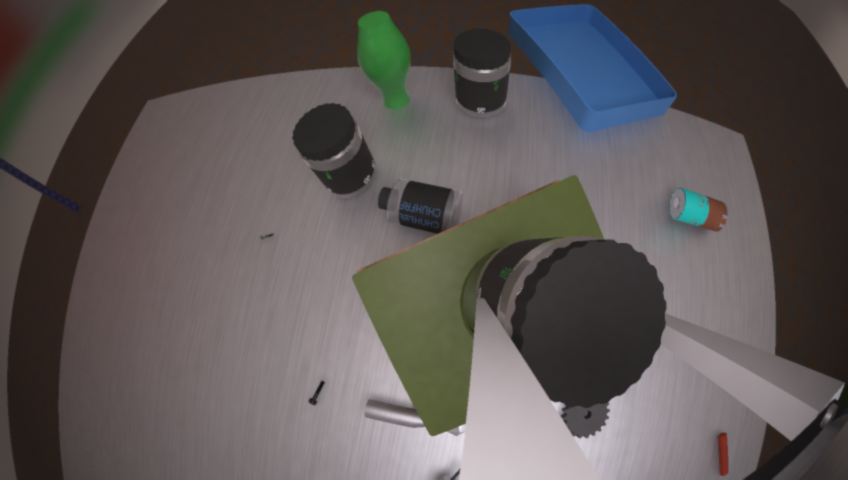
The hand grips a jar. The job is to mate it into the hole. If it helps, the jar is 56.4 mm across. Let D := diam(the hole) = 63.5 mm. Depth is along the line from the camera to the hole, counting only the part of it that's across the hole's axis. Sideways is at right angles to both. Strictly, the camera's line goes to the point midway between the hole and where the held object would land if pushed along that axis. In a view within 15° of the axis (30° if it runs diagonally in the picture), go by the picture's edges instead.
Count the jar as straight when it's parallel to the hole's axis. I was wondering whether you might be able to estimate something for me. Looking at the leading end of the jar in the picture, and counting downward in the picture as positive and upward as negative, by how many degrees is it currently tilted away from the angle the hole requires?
-2°
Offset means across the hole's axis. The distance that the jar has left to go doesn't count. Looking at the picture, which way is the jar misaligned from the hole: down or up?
Up
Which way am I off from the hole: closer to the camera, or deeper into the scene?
Closer to the camera.
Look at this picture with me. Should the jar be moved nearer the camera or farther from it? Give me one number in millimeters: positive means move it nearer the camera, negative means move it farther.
-3.3 mm
